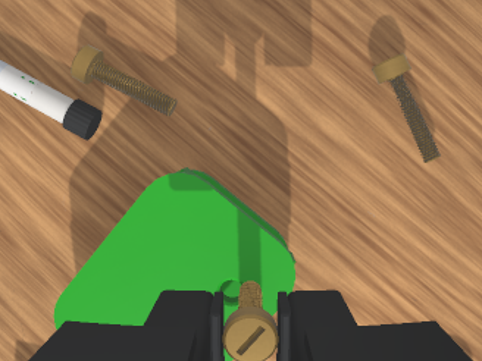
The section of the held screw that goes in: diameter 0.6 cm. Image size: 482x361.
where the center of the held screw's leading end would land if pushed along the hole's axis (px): [250, 290]
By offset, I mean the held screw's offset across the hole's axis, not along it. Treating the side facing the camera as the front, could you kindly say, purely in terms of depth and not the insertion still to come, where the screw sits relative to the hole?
In front of it
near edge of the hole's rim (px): [232, 280]
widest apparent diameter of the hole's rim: 24 px
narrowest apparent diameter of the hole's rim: 23 px
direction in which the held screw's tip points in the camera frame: [0.00, 0.00, 1.00]
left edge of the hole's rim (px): [219, 291]
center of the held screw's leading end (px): [250, 290]
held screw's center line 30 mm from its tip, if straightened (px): [250, 327]
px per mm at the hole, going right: 3.8
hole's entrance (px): [231, 292]
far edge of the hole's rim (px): [230, 303]
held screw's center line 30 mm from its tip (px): [250, 333]
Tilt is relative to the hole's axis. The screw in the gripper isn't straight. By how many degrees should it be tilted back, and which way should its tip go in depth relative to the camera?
3°, tip away from the camera
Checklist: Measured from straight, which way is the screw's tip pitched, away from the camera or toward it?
The tip is pitched 3° toward the camera.
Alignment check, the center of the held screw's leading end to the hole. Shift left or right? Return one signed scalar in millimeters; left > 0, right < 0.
5.0
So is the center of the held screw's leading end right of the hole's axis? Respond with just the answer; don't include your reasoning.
yes
